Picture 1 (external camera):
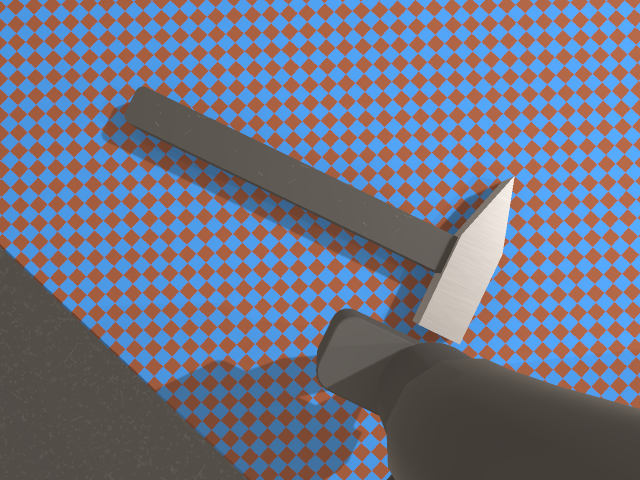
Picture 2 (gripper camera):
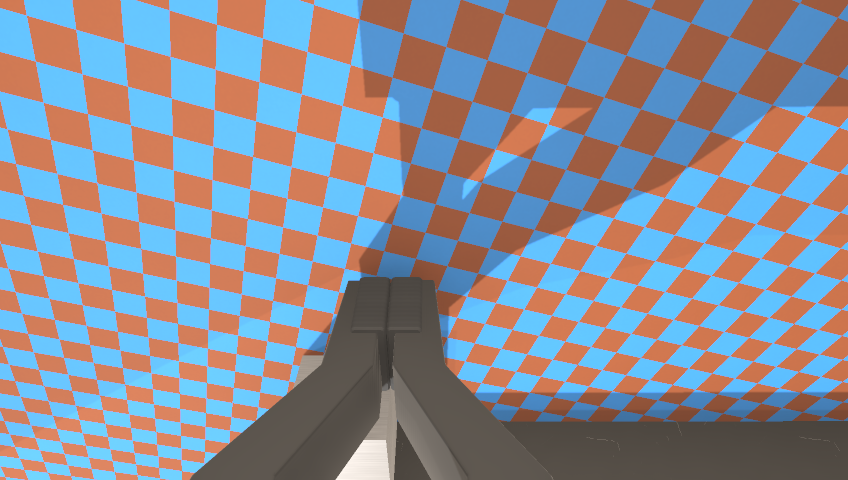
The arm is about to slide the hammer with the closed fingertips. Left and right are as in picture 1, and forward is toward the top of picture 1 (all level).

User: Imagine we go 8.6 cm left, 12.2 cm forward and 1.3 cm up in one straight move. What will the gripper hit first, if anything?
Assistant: The hammer
